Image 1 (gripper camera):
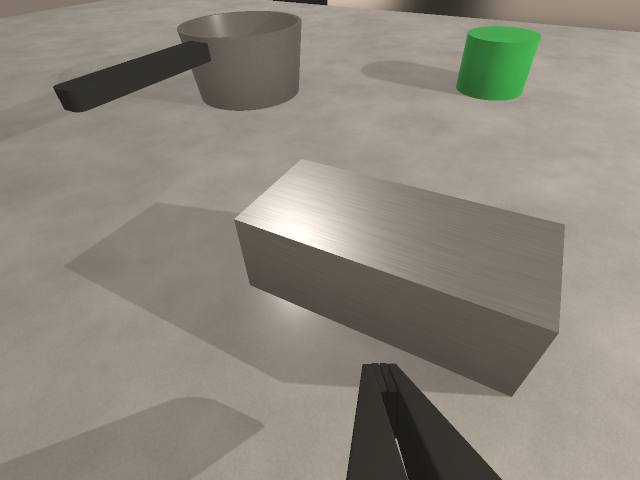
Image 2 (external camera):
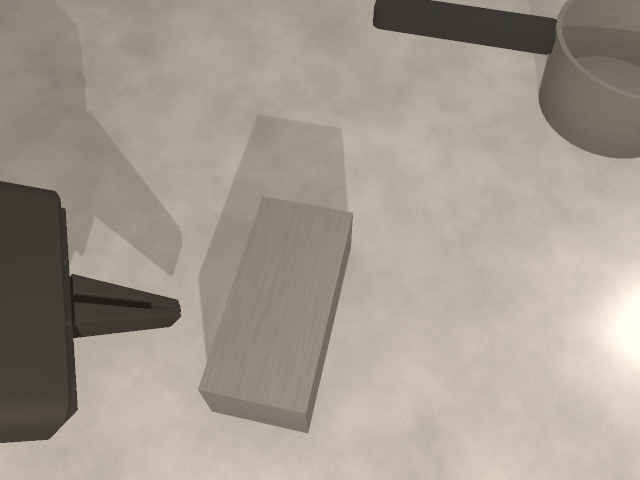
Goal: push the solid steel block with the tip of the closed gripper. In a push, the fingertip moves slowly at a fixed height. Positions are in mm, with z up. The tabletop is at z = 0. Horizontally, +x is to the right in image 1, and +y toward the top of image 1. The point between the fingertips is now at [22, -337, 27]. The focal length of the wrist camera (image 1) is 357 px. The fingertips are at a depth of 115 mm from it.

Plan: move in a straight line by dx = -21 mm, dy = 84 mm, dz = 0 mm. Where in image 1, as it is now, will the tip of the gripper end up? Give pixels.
[315, 220]

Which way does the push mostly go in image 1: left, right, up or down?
up

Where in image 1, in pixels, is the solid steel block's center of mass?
[389, 258]

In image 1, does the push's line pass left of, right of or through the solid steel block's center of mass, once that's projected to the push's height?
Left of it

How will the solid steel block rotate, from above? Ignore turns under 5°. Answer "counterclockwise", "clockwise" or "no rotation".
clockwise

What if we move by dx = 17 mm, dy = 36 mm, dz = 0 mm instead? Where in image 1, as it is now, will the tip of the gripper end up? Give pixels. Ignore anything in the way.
[410, 295]

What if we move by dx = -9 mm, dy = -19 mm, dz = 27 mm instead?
[361, 410]
